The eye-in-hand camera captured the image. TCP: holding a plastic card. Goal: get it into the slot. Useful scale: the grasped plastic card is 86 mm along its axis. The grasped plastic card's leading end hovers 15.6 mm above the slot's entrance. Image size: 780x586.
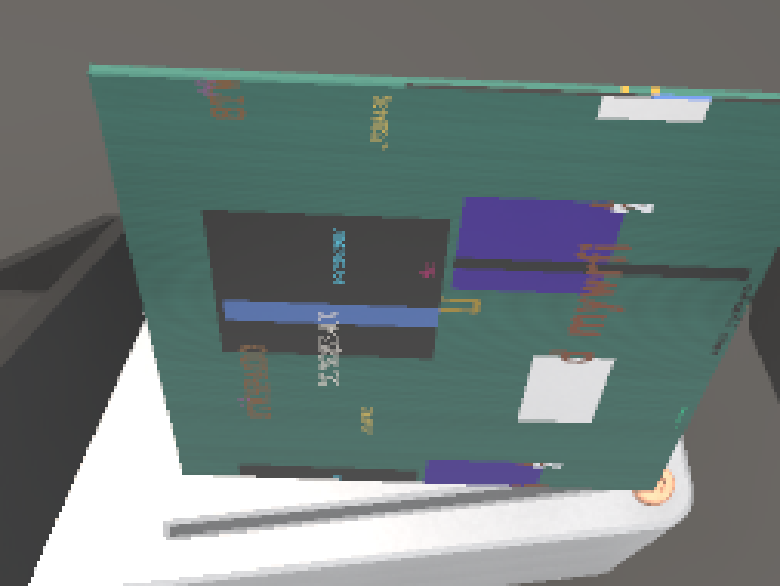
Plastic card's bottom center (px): (418,480)
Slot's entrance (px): (391,505)
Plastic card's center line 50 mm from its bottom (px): (442,297)
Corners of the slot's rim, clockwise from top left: (177,523), (595,477), (597,488), (178,534)
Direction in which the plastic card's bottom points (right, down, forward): [-0.04, 0.47, 0.88]
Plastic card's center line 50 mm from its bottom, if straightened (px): (494,359)
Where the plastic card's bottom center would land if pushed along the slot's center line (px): (401,506)
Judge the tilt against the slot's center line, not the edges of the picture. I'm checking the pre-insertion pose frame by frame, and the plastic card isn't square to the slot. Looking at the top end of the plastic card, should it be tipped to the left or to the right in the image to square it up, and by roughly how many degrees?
To the right, about 5°
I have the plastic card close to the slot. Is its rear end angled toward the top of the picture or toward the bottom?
Top
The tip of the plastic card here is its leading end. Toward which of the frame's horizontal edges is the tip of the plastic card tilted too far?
Toward the bottom edge
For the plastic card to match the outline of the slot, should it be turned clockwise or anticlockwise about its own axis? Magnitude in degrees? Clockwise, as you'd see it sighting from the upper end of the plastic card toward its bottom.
Anticlockwise, 10 degrees
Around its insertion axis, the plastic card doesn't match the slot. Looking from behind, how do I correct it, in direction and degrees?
Counter-clockwise by 10°
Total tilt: 8 degrees
